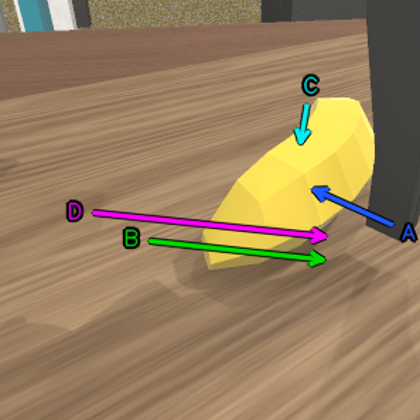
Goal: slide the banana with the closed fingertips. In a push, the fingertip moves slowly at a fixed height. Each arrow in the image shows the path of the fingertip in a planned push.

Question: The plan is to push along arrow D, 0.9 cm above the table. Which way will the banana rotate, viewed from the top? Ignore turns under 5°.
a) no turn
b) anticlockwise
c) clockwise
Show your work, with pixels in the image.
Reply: The push goes from (94, 212) to (324, 236).
In the image, it goes mostly right.
The center of mass is at (314, 162). Projected to the push's height, it's at (313, 174).
The push's line passes below the center of mass.
Pushing right, below the center of mass, turns it counterclockwise.
Answer: b
